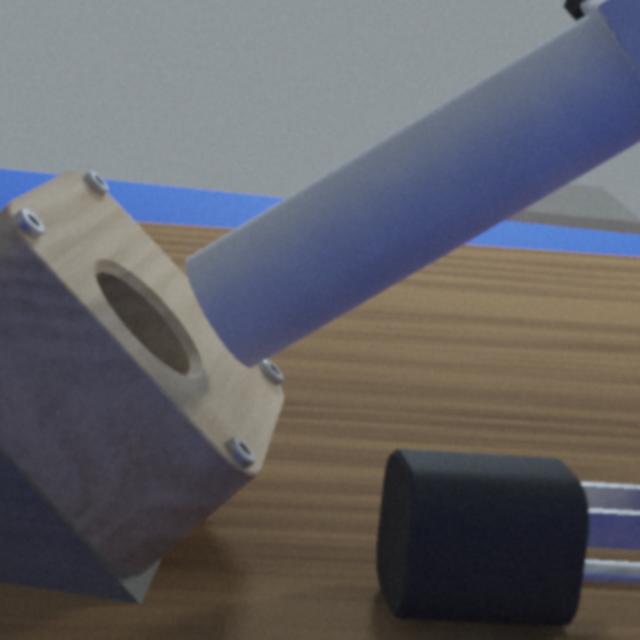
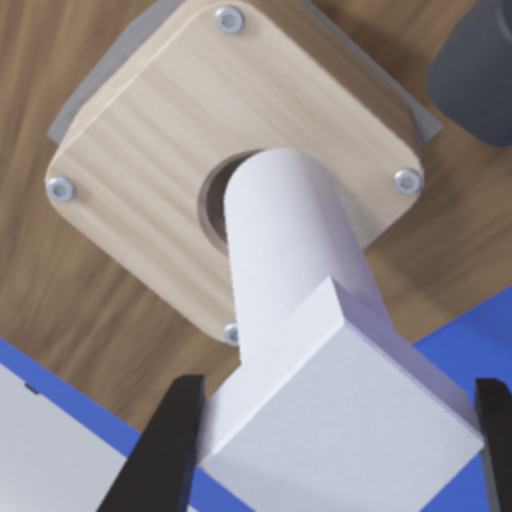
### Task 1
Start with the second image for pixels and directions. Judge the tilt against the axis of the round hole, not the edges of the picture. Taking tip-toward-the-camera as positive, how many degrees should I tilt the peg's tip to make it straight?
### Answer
9 degrees
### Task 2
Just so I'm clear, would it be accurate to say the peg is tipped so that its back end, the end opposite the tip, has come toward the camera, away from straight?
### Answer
Yes
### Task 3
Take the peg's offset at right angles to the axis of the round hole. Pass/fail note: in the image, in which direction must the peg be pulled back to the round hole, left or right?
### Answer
Left
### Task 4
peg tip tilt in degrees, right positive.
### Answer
-7
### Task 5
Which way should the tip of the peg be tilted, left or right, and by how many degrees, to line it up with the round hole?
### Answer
Right, 7 degrees
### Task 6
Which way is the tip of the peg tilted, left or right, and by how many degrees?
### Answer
Left, 7 degrees
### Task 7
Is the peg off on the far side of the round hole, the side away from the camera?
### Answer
No
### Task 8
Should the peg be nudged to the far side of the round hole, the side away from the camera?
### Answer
Yes
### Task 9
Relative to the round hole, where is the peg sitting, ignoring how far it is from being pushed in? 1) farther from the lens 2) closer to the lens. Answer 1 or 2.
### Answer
2
